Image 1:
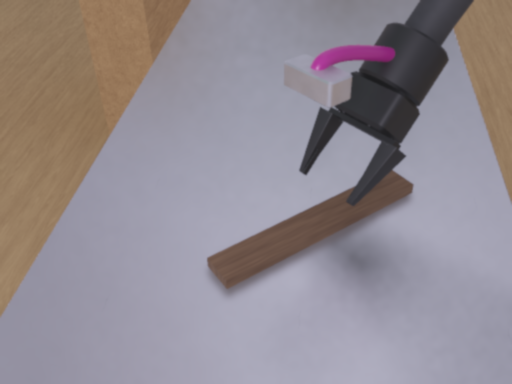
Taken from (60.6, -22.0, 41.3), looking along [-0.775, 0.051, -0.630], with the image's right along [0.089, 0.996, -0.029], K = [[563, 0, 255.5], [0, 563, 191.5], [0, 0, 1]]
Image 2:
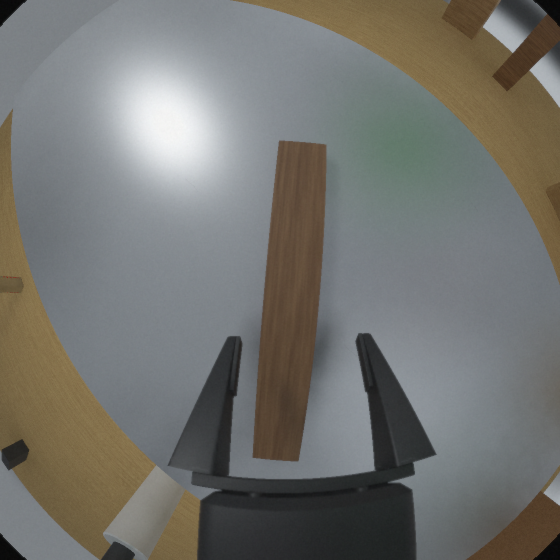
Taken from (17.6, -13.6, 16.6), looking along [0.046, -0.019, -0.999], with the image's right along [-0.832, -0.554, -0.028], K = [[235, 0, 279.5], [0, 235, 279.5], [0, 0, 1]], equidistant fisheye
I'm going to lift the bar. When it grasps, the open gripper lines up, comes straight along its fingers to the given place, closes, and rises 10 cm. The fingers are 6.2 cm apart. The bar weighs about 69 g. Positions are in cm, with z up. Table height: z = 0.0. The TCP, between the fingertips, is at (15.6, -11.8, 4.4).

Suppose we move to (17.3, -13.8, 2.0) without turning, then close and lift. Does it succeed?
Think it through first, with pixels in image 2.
Open fingertips: (242, 290) and (341, 289)
Their height above the table: 2.0 cm
Way in: clear.
Between the pads: nothing. They close 0.7 cm to the side of it.
Answer: No

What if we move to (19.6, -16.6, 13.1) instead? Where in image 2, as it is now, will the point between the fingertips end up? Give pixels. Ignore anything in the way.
(286, 103)

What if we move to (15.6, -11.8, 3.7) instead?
(298, 336)
